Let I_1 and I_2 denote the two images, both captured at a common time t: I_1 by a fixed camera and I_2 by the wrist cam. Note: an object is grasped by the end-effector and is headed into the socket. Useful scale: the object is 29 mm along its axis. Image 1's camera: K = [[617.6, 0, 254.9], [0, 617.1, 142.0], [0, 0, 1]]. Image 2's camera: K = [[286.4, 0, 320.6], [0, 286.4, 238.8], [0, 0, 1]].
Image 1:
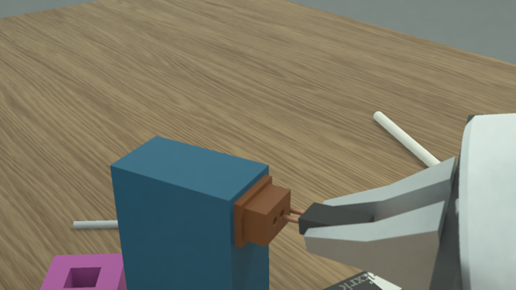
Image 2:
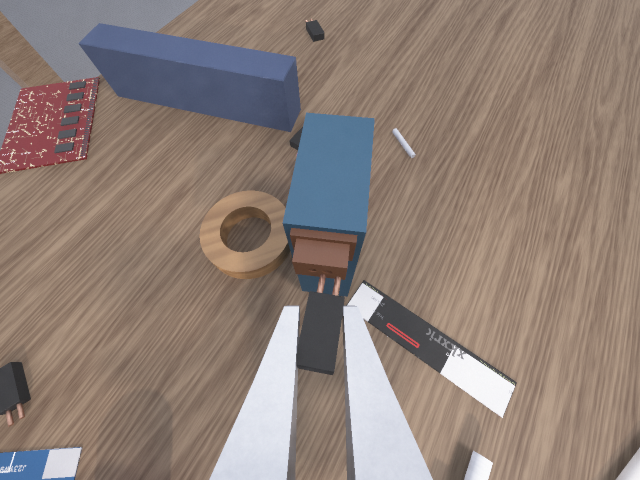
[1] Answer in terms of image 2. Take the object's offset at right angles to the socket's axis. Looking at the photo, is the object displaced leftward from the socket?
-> No
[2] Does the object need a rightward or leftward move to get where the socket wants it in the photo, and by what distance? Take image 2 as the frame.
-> Leftward, 3.7 mm
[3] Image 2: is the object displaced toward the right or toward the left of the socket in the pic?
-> toward the right
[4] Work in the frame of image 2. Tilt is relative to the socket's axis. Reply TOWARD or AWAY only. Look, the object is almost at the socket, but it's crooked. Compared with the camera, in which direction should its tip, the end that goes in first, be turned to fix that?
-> TOWARD
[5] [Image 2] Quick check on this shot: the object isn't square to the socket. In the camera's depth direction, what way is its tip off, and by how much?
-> Away from the camera, 7°
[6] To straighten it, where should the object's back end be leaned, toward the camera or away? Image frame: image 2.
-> It should be leaned away from the camera.
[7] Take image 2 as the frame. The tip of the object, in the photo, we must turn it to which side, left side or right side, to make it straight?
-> left
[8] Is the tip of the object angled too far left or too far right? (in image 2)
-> Too far right
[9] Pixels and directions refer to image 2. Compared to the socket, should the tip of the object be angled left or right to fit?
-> Left.
